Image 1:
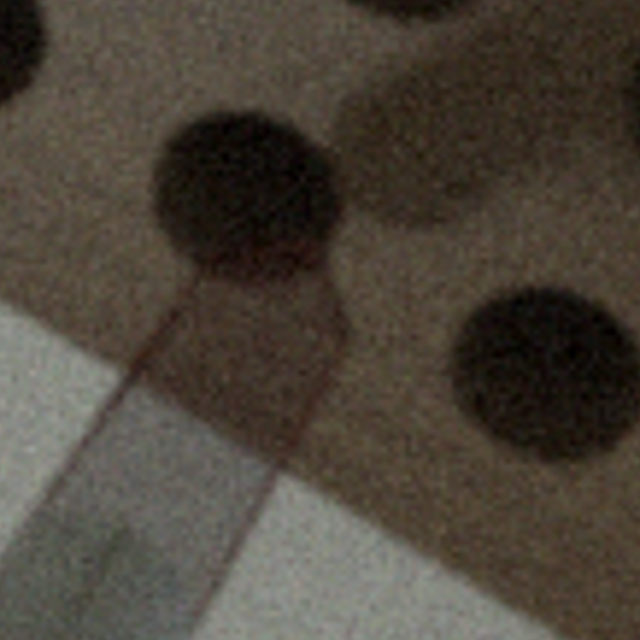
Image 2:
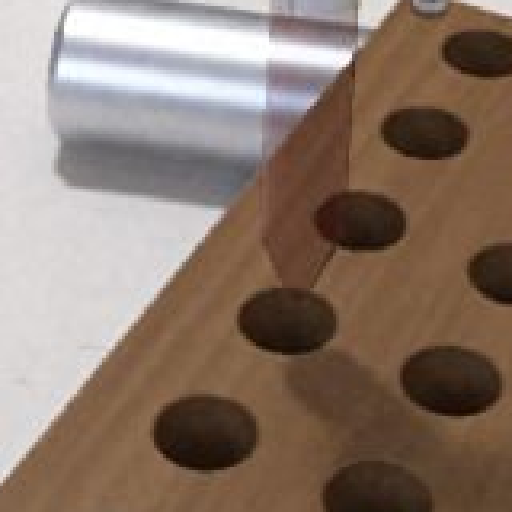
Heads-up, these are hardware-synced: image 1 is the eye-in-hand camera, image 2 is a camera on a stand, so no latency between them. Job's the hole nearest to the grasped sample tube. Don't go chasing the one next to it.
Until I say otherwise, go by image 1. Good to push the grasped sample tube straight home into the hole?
Not yet. Swing the grasped sample tube's rear end 4° right, pivoting on its leading end. Shift the grasped sample tube 4.8 mm left and 2.6 mm away from the camera. Then guide it straight in.
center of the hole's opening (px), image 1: (245, 200)
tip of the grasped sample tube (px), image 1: (303, 257)
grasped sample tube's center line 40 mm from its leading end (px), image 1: (103, 587)
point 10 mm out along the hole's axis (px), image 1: (214, 266)
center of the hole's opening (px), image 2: (287, 318)
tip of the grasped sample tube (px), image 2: (297, 294)
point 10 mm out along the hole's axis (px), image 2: (291, 256)
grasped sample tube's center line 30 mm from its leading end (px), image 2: (309, 82)
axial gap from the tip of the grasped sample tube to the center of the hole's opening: 8.7 mm
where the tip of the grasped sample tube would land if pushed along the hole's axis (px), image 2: (294, 348)
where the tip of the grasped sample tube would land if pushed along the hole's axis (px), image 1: (327, 199)
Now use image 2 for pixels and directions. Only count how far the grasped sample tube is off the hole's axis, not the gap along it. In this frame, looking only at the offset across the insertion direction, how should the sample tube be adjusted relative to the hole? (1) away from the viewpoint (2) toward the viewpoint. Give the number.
1
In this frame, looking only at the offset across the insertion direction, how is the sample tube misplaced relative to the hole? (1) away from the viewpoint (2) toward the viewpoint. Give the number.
2
